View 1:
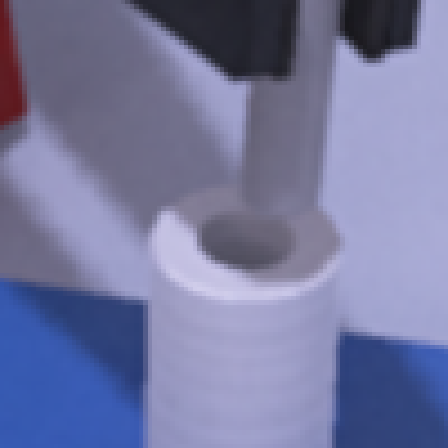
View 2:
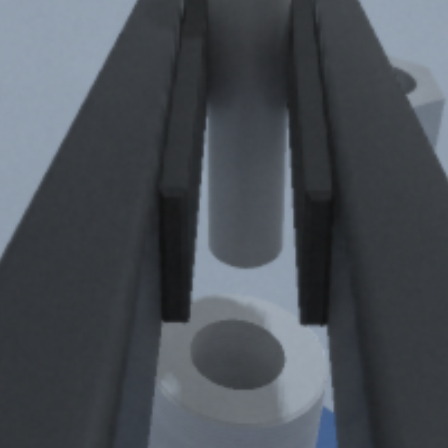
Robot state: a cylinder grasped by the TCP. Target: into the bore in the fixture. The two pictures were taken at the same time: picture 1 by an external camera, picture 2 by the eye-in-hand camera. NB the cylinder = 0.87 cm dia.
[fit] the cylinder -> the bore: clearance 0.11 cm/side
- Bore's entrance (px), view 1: (246, 239)
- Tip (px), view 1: (278, 200)
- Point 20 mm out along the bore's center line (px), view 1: (252, 86)
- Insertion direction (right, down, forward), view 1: [0.01, 0.73, 0.68]
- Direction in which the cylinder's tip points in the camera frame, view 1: [-0.05, 0.80, 0.60]
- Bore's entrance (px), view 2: (237, 353)
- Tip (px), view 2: (245, 247)
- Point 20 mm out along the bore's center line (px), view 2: (257, 201)
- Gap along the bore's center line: 9.4 mm
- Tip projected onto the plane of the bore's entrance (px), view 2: (236, 314)
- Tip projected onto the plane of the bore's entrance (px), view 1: (275, 271)
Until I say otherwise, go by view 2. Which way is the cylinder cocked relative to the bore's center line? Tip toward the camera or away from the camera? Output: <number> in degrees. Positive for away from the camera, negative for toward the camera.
+4.3
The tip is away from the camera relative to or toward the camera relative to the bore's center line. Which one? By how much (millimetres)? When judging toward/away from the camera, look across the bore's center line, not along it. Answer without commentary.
Away, 6.4 mm
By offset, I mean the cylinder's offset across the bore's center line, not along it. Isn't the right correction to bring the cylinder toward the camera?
Yes
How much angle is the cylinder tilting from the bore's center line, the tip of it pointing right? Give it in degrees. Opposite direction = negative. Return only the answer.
+5.2
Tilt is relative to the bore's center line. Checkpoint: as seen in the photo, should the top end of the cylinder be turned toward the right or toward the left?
right
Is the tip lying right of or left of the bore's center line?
Left
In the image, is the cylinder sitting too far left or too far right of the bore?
Left
